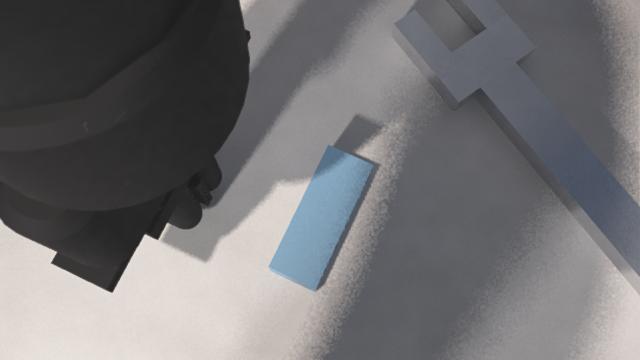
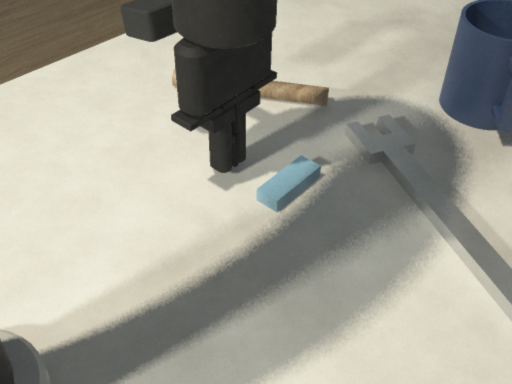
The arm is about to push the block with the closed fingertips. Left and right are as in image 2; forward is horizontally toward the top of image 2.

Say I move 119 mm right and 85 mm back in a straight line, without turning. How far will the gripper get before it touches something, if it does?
About 34 mm
